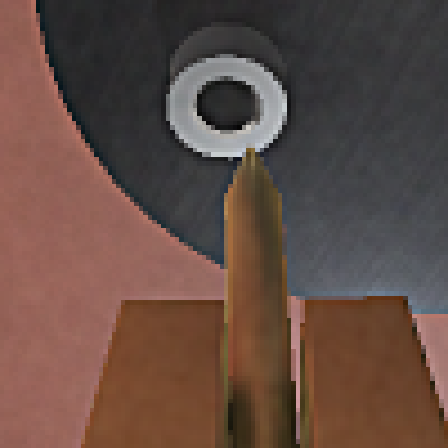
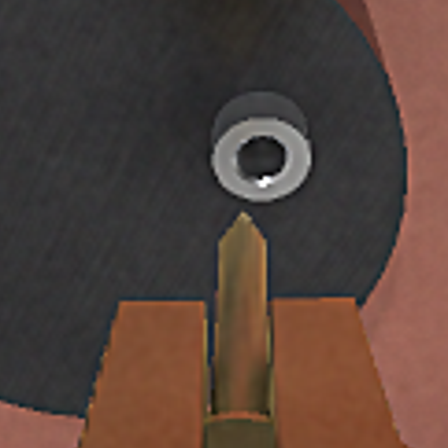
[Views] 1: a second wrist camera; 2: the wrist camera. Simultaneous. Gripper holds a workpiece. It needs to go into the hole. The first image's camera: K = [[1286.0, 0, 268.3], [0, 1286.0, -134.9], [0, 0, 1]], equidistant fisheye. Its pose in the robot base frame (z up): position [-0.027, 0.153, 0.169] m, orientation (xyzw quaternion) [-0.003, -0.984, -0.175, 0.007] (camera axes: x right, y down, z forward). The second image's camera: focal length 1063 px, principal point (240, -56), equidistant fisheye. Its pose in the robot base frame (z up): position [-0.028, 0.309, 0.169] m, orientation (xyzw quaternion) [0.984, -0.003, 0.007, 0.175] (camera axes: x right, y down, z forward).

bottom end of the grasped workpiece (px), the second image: (243, 214)
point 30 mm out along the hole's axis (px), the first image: (222, 269)
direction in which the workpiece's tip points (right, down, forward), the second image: [0.01, -0.25, 0.97]
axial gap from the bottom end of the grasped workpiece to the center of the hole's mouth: 11.3 mm
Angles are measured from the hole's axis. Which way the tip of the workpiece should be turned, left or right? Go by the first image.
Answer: It should be turned to the right.
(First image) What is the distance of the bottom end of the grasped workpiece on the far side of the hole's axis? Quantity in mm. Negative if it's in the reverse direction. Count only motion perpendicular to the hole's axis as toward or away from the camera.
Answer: -1.6
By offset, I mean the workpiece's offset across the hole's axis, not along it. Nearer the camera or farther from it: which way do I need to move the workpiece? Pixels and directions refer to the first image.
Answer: Farther from it.
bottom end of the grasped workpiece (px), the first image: (250, 149)
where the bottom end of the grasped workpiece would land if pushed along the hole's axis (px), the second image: (242, 169)
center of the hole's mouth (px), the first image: (226, 108)
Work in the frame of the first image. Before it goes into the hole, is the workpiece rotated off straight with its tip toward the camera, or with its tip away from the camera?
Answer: It's rotated with its tip toward the camera.
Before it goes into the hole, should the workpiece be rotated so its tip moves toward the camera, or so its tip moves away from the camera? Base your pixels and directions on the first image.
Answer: It should be rotated so its tip moves away from the camera.
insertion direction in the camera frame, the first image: [-0.01, -0.35, 0.94]
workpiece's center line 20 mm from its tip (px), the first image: (256, 280)
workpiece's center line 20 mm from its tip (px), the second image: (242, 296)
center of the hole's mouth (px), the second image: (261, 160)
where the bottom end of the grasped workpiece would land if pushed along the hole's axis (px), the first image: (250, 96)
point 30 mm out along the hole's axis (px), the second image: (270, 293)
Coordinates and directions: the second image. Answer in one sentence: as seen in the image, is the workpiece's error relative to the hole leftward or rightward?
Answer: Its error is leftward.
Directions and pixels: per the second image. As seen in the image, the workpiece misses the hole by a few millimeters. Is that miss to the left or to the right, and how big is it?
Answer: To the left, 2.8 mm
